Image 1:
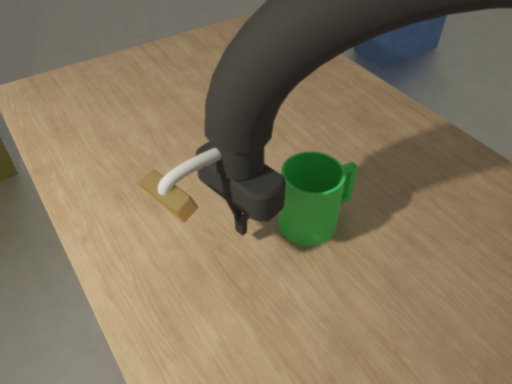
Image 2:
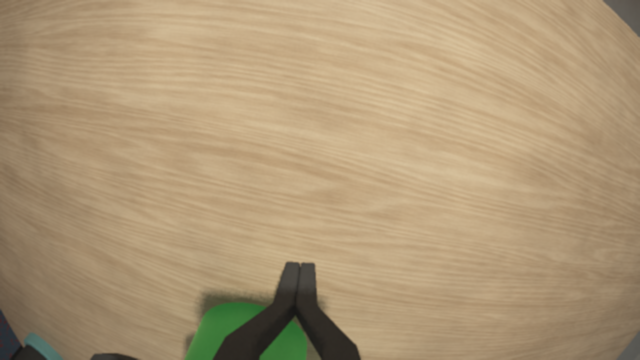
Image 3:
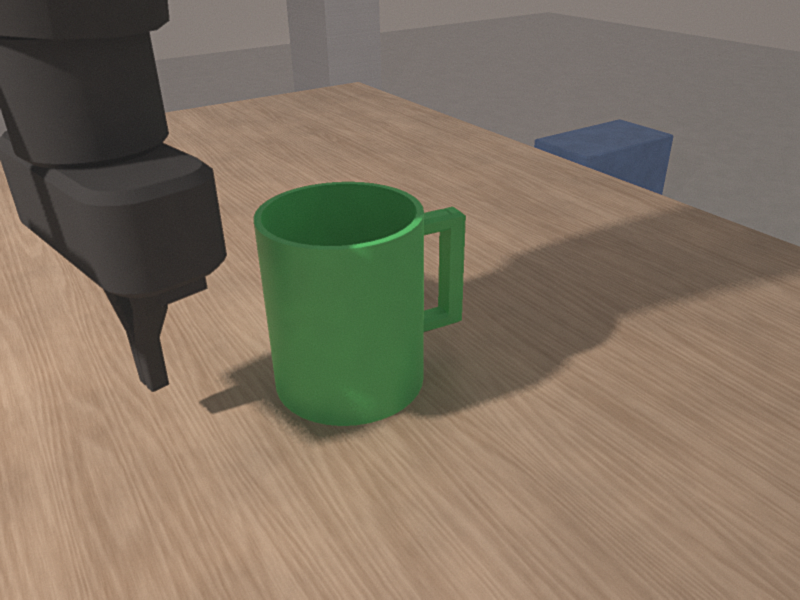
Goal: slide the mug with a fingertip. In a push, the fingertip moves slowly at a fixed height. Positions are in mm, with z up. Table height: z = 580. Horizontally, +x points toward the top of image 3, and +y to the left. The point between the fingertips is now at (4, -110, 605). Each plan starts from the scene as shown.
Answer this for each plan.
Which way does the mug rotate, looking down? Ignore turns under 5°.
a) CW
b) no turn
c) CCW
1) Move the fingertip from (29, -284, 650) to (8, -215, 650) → a
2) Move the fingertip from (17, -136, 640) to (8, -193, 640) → c
